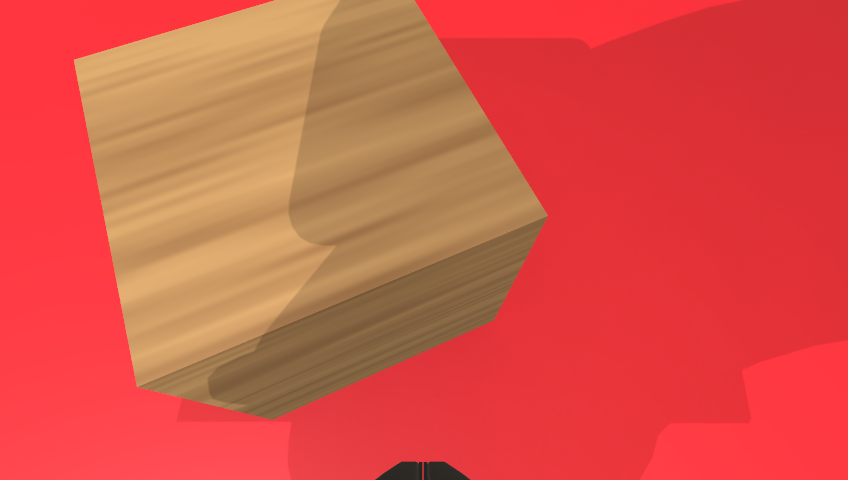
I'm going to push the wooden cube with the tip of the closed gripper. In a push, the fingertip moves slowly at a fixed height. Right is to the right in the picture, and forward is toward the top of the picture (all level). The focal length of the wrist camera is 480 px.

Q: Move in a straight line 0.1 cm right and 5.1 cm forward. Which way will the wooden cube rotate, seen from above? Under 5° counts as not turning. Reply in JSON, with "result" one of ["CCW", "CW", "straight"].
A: {"result": "CCW"}

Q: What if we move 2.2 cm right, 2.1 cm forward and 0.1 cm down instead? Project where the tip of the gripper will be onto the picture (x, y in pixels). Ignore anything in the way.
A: (519, 370)
